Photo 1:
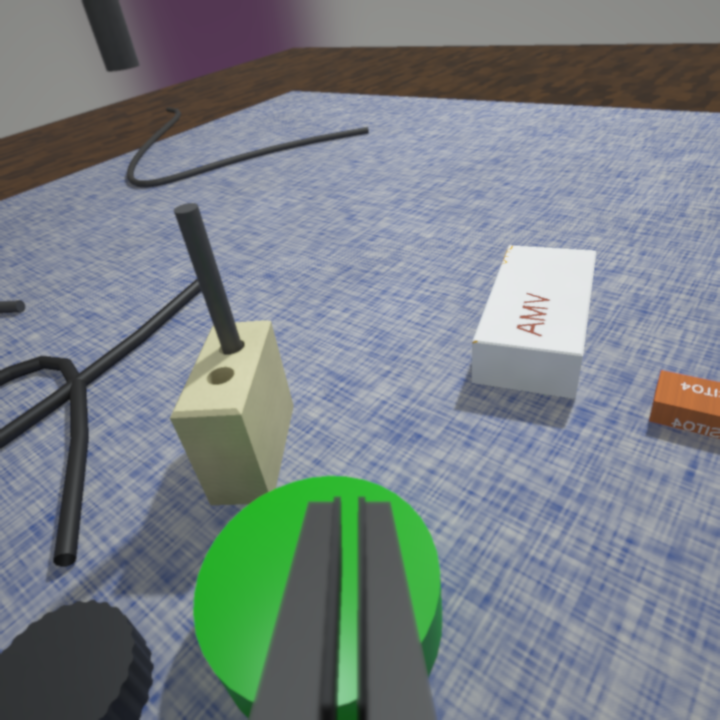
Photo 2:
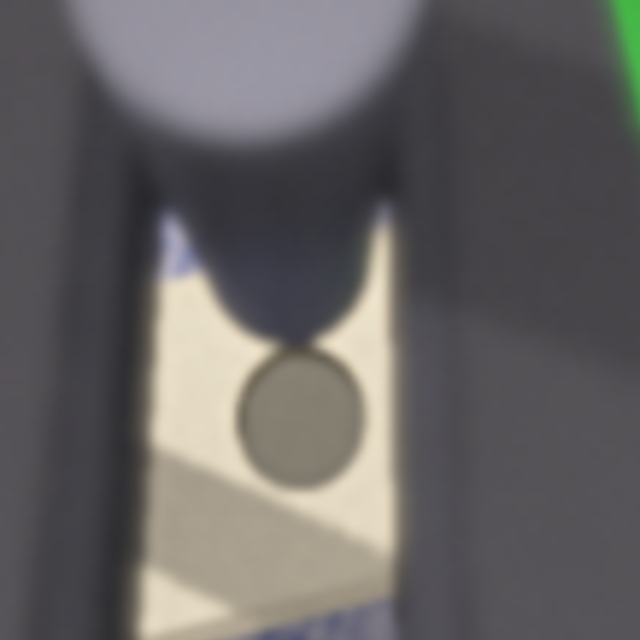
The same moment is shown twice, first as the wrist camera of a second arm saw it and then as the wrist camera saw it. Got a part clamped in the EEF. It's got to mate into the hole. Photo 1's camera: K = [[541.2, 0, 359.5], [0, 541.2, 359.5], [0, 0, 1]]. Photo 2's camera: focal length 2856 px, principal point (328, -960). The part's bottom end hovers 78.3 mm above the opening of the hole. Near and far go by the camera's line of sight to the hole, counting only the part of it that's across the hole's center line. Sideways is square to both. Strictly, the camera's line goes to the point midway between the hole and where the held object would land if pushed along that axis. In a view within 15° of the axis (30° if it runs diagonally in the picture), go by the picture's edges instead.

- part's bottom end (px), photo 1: (123, 67)
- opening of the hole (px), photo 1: (220, 375)
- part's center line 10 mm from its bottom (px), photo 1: (102, 6)
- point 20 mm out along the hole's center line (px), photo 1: (199, 317)
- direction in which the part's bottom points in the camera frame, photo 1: [0.11, 0.78, 0.61]
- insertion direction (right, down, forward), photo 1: [0.12, 0.78, 0.61]
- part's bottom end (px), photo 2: (288, 253)
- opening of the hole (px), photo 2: (301, 417)
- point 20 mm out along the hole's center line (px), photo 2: (298, 407)
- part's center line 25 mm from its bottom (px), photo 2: (277, 177)
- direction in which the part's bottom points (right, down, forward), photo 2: [0.00, 0.46, 0.89]
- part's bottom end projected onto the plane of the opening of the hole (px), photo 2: (304, 354)
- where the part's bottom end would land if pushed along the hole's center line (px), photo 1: (231, 377)
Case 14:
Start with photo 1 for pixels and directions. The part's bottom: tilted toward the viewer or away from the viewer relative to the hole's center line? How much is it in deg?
0.3° away
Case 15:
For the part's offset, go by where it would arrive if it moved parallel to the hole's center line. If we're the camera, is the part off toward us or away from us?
toward us
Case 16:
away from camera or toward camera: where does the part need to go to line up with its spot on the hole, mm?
away from camera, 2.3 mm
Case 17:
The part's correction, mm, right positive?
-2.6 mm
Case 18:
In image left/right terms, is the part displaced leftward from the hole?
No
